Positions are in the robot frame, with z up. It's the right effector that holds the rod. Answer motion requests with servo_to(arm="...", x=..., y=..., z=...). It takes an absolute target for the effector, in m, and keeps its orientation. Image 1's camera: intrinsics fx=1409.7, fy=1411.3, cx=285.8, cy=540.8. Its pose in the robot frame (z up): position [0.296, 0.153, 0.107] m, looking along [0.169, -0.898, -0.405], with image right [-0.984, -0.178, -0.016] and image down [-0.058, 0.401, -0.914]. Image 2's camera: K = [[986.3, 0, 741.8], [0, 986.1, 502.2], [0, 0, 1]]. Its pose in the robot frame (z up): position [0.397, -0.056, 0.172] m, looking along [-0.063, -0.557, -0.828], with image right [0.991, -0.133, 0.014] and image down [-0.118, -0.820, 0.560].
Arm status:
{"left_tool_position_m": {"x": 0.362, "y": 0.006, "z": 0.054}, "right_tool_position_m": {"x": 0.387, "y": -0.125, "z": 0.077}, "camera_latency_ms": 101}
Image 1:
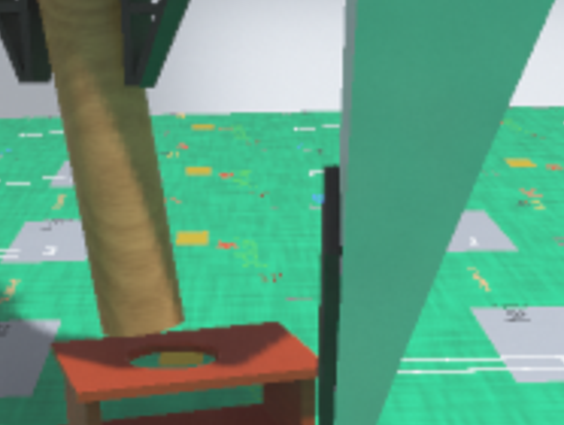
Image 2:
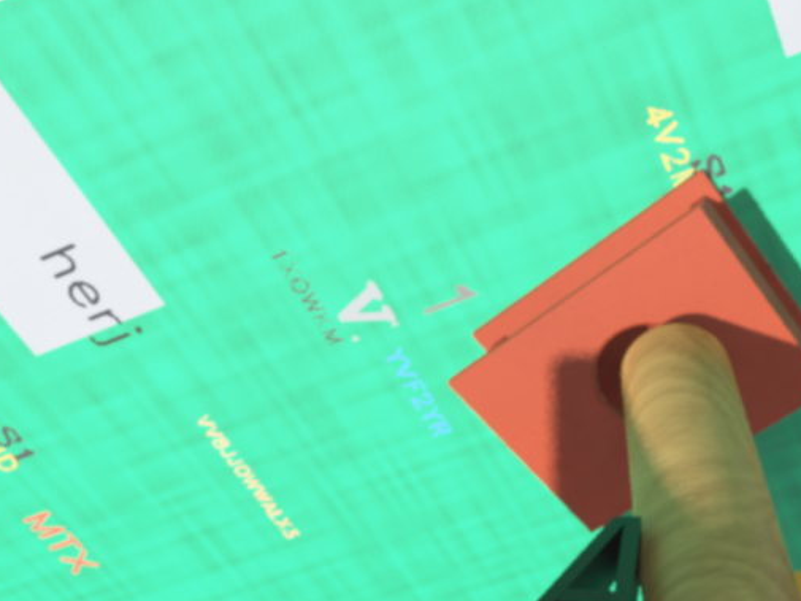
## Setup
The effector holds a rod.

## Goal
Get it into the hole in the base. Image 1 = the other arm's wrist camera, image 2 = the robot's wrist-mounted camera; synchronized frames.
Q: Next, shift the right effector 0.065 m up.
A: servo_to(arm="right", x=0.387, y=-0.125, z=0.142)
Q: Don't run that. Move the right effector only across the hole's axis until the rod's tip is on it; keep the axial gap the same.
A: servo_to(arm="right", x=0.382, y=-0.129, z=0.077)
